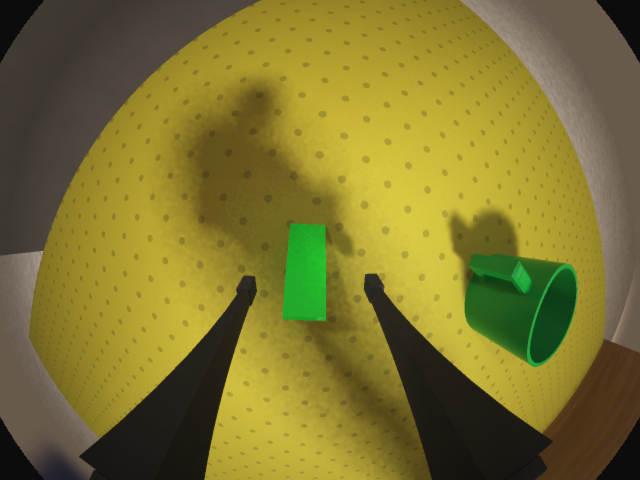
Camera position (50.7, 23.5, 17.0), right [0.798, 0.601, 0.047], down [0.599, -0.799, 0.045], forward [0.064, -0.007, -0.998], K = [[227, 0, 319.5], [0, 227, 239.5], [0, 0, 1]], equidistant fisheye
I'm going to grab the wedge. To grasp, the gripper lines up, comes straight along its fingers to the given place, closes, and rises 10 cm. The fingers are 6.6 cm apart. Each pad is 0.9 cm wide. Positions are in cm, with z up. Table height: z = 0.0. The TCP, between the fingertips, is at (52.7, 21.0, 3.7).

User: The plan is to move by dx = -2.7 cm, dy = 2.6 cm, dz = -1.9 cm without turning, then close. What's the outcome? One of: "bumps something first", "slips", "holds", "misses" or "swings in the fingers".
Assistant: misses

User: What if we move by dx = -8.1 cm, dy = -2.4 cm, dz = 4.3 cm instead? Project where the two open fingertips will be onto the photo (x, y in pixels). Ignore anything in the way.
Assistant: (106, 239) and (202, 236)

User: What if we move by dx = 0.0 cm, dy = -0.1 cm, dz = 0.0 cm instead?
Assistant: (255, 284) and (363, 282)
